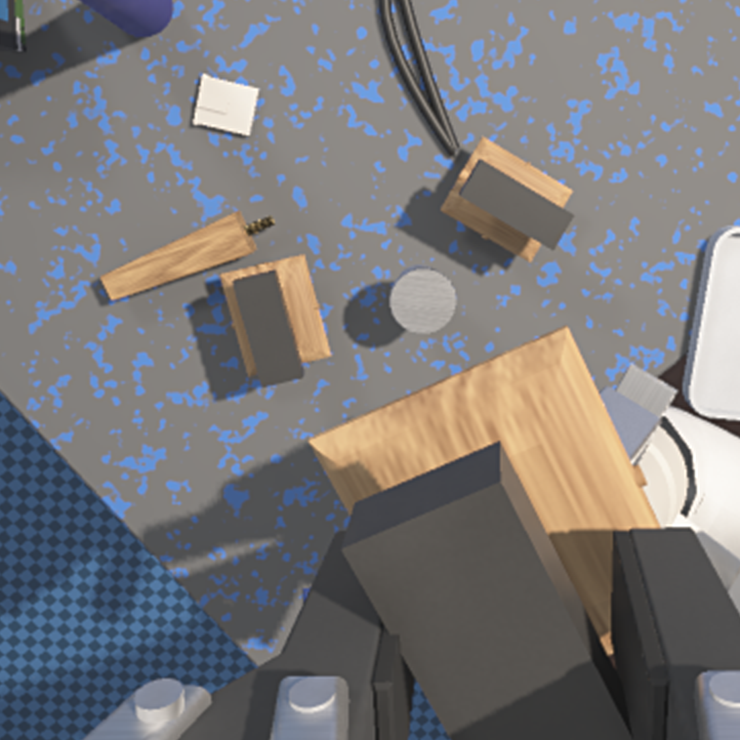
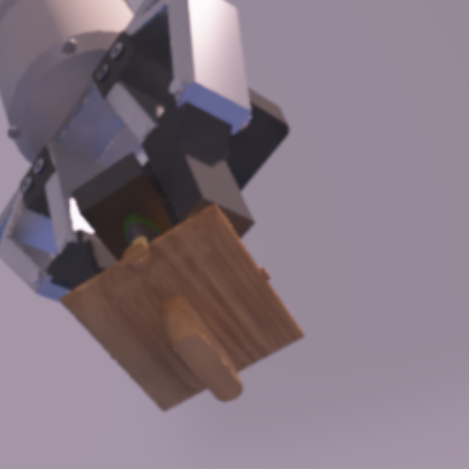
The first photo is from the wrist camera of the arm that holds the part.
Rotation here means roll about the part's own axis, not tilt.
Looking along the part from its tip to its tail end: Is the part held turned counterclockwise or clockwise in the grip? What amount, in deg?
24° clockwise
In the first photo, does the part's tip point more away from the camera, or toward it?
away
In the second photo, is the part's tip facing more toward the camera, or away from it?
toward
